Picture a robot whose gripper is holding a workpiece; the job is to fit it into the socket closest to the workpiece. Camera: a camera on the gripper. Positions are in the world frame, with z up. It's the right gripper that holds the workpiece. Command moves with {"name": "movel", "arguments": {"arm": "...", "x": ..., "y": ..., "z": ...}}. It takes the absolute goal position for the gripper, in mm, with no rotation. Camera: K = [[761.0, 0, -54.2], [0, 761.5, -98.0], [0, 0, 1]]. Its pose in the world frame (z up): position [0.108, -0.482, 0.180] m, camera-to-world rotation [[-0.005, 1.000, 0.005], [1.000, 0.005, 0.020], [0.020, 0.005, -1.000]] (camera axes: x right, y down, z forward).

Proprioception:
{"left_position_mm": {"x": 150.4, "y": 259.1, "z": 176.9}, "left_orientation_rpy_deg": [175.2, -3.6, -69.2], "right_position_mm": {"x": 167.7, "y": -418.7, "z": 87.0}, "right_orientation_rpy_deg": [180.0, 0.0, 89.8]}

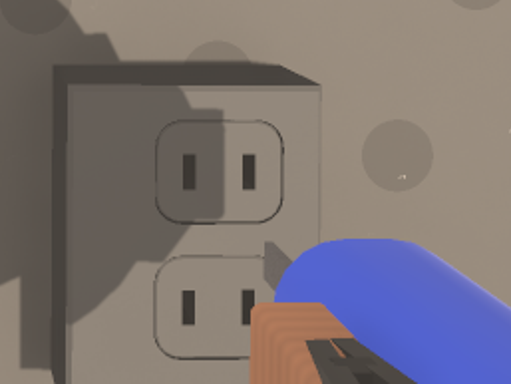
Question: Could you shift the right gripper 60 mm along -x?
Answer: {"name": "movel", "arguments": {"arm": "right", "x": 107.7, "y": -418.7, "z": 87.0}}
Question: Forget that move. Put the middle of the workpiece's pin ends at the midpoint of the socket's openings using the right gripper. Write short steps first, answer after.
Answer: Now at {"x": 167.7, "y": -418.7, "z": 87.0}
Move by {"x": -3.0, "y": -2.1, "z": -32.7}
x: 167.7 - 3.0 = 164.7
y: -418.7 - 2.1 = -420.8
z: 87.0 - 32.7 = 54.3
=> {"name": "movel", "arguments": {"arm": "right", "x": 164.7, "y": -420.8, "z": 54.3}}
